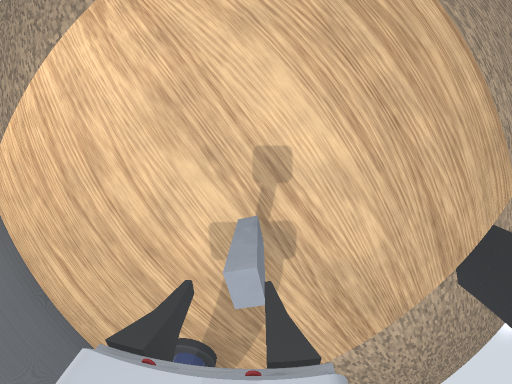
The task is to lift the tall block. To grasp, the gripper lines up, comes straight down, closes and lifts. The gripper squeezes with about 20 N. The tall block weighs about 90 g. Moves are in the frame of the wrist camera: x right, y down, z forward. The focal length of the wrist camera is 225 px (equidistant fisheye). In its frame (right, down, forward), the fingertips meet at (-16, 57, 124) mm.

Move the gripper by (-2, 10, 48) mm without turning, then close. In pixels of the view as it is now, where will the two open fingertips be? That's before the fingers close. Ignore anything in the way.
(207, 274) and (260, 274)

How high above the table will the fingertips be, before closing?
99 mm

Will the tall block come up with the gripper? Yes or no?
No
